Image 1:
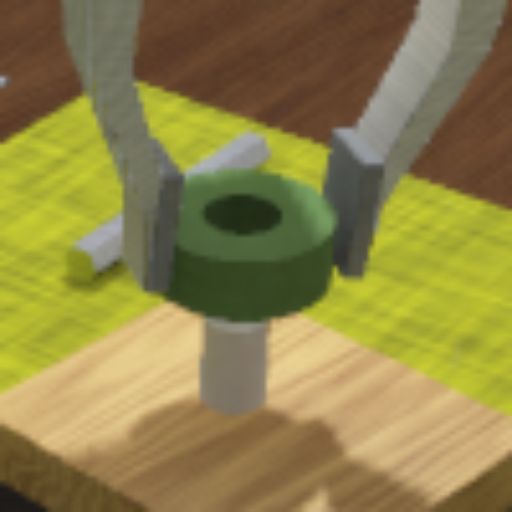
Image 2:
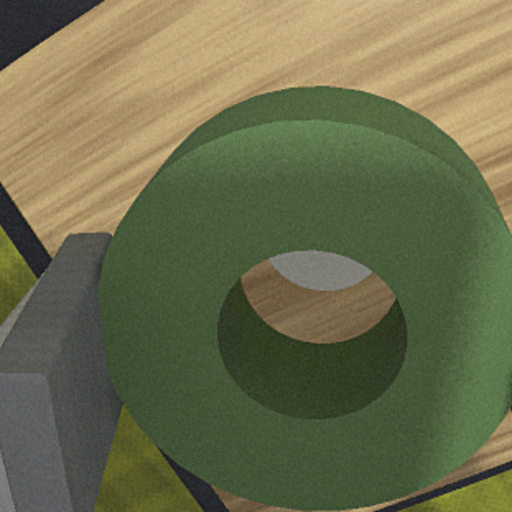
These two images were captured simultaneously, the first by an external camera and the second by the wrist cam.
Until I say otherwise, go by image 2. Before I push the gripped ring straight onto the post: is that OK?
Yes. It's lined up and straight, so guide it straight on.
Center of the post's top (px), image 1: [236, 314]
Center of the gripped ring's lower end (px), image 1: [239, 273]
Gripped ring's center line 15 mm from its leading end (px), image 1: [242, 218]
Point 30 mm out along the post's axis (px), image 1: [241, 204]
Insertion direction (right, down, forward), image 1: [0.03, 0.85, 0.52]
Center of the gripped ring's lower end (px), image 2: [320, 271]
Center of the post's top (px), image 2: [324, 232]
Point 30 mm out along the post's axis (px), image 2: [307, 348]
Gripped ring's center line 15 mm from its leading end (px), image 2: [312, 334]
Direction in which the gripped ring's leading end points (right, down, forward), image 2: [0.14, -0.51, 0.85]
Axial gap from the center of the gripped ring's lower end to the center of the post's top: 11.4 mm
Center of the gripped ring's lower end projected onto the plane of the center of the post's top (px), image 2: [325, 235]
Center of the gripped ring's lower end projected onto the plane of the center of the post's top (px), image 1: [237, 314]
